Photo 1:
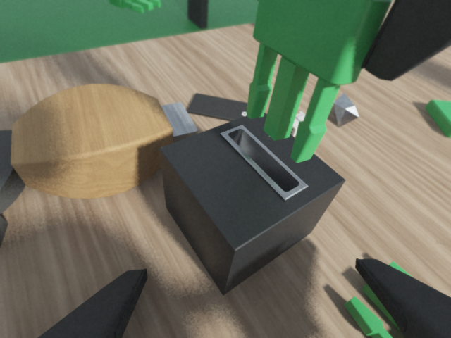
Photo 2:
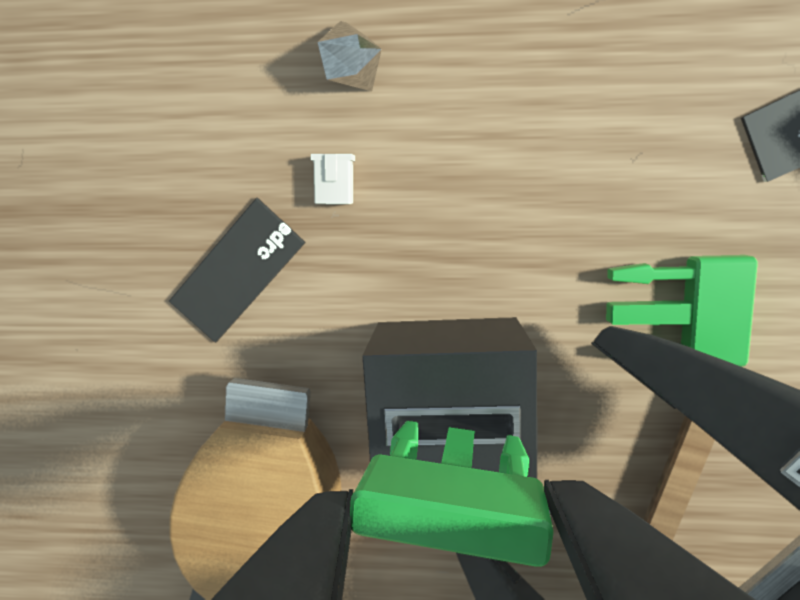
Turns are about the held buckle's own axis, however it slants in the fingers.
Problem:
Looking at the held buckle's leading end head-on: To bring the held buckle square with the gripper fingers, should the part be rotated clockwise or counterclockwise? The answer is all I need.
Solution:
clockwise
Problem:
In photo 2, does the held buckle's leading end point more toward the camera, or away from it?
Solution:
away
